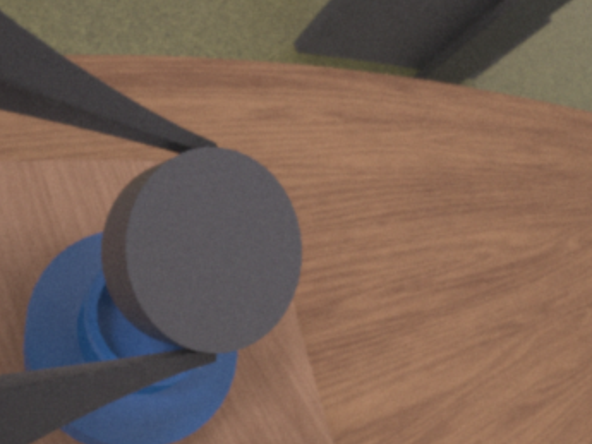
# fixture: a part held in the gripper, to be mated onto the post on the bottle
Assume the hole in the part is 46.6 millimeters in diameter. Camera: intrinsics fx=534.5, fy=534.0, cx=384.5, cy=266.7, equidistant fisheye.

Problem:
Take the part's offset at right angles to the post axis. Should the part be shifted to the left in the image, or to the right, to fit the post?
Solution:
It should be shifted to the right.

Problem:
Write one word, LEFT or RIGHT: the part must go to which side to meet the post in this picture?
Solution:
RIGHT

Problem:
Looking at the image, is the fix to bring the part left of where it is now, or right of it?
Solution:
The fix is to bring it right.

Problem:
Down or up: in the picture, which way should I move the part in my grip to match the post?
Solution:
down

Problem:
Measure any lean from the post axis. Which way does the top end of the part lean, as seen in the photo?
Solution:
Right

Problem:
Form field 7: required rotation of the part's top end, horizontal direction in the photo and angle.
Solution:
Left, 12.2°

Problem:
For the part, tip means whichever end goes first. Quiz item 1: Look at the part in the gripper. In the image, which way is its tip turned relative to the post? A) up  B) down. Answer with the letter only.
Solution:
A
